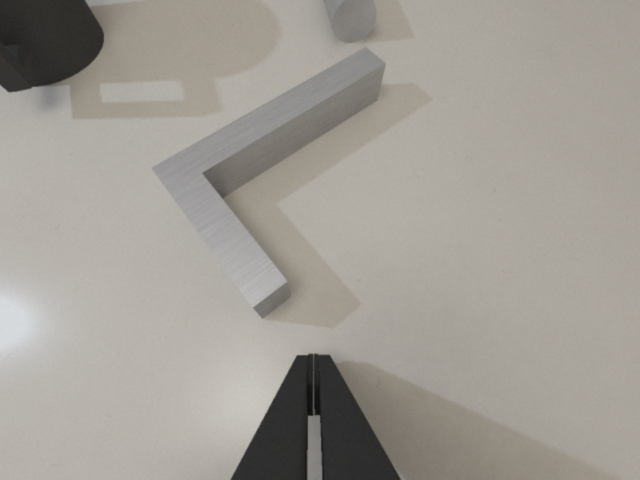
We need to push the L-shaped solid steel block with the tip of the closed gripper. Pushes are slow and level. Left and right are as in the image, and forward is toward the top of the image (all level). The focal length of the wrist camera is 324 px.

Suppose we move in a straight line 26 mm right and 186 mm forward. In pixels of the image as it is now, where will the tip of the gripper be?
[355, 53]

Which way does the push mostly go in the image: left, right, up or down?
up

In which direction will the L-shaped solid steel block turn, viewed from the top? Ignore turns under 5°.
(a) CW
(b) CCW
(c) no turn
b

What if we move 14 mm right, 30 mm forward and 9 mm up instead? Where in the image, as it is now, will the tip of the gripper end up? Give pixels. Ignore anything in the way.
[347, 290]

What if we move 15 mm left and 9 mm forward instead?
[278, 345]
